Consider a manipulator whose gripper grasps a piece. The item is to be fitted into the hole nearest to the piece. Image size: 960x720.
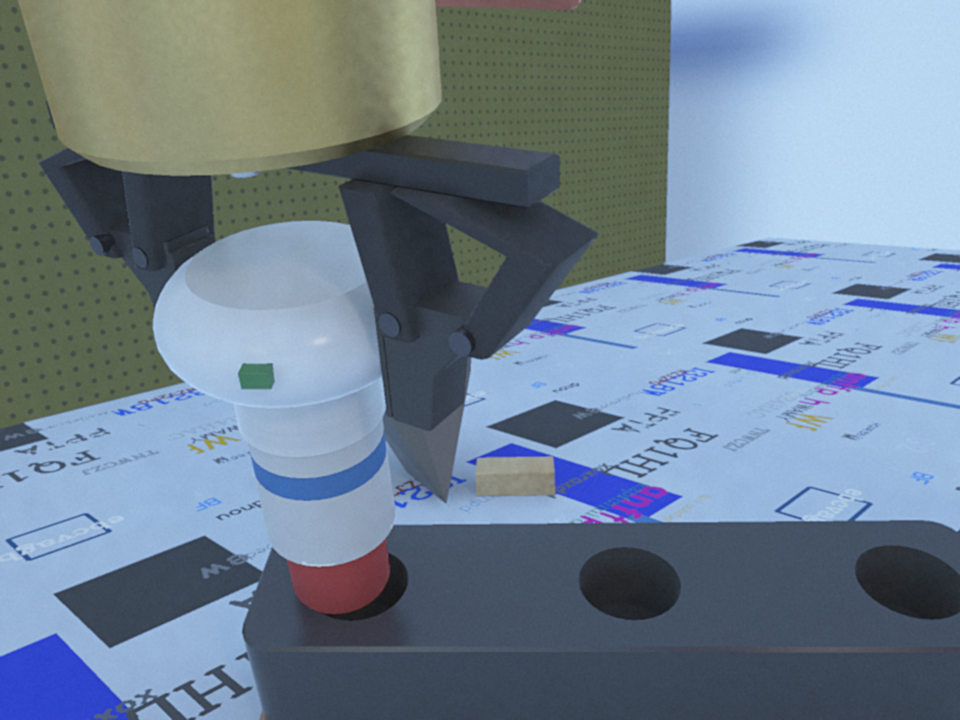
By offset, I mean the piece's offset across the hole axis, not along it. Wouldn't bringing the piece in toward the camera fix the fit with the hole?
Yes

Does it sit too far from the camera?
Yes.

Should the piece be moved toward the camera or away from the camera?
toward the camera

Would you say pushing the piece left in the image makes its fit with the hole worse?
Yes

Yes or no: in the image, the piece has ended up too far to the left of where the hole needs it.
Yes

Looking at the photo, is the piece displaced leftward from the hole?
Yes

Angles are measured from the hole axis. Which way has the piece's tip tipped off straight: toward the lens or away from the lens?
Away from the lens, by 3.5°.
